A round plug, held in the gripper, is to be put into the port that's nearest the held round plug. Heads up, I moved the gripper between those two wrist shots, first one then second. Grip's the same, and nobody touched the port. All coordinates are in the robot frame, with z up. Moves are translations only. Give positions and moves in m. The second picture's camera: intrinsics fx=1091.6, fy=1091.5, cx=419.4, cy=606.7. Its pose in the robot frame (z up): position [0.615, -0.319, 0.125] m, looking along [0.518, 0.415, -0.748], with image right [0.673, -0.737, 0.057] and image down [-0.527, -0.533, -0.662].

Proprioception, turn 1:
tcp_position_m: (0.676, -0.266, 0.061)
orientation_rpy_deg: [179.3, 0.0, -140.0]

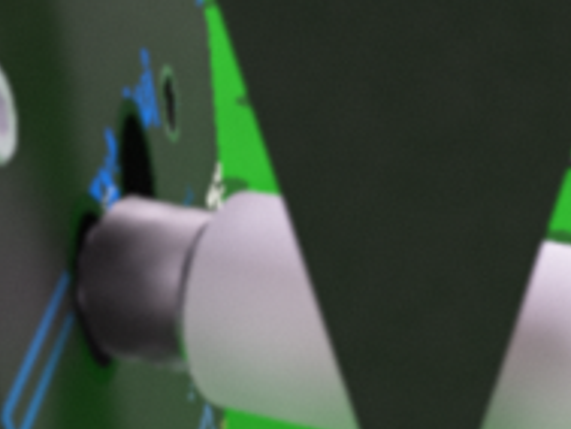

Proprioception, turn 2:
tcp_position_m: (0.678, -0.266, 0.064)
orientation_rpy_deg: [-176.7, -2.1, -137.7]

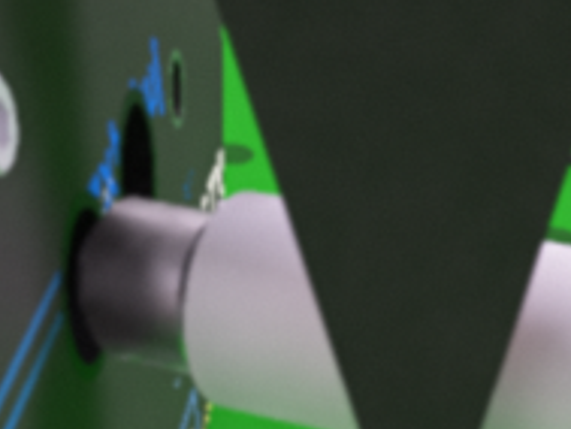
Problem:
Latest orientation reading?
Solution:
[-176.7, -2.1, -137.7]
